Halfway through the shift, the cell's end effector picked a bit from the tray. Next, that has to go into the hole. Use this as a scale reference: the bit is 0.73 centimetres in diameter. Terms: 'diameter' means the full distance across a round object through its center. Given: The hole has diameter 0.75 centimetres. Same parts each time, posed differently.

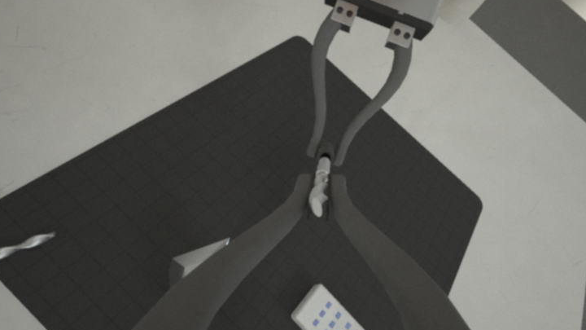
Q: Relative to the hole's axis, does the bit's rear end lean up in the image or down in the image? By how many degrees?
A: 0°
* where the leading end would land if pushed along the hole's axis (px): (325, 158)

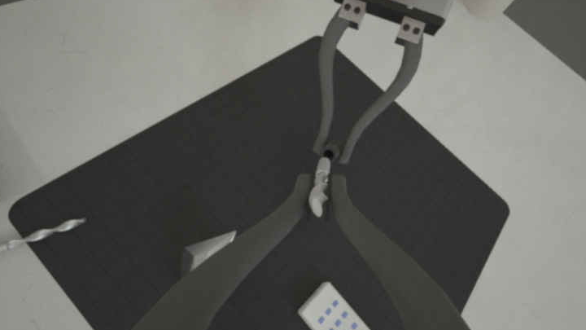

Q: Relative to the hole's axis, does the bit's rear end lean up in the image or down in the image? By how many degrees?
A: 0°
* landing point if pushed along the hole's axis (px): (328, 158)

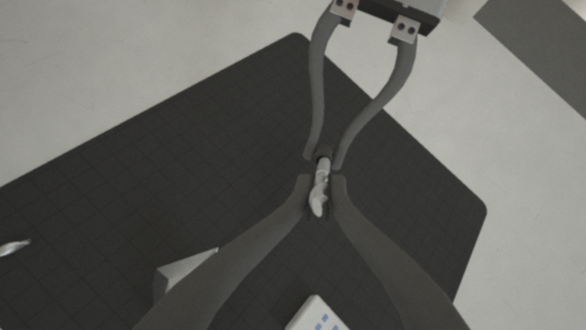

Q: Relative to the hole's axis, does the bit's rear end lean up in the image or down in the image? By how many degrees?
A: 0°
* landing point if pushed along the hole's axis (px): (324, 162)

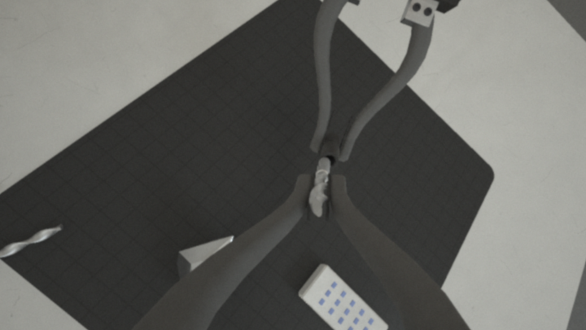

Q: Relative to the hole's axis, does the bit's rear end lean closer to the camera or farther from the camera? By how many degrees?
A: 12° closer
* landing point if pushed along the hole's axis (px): (324, 162)

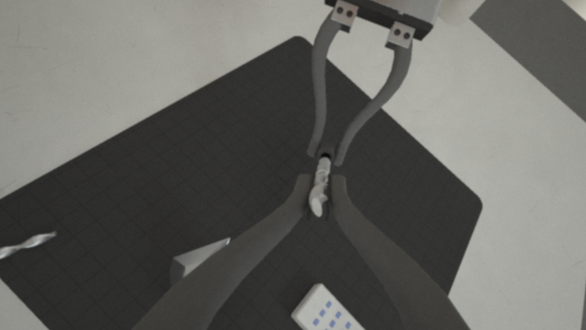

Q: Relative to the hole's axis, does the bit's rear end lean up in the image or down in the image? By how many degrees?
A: 0°
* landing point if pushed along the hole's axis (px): (325, 158)

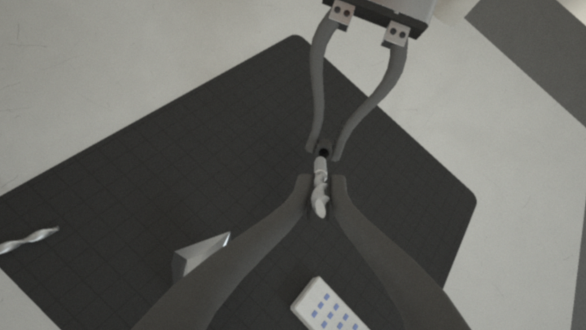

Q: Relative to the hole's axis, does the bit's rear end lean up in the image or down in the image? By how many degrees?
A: 1° down
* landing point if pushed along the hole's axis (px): (321, 155)

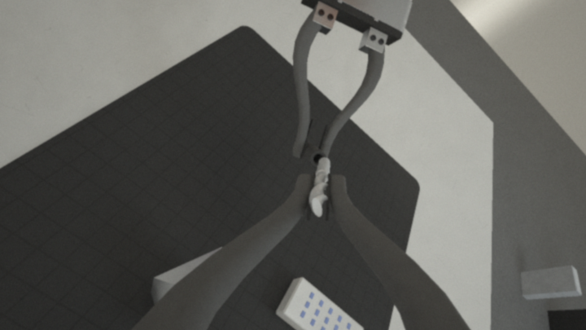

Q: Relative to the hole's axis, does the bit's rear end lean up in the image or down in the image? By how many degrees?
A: 3° up
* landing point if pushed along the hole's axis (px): (315, 154)

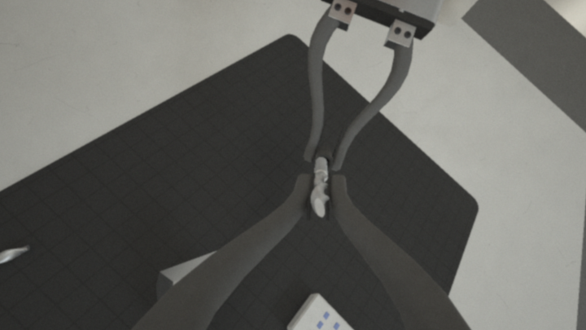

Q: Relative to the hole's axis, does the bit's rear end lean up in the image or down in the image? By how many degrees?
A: 0°
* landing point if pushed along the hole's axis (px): (321, 160)
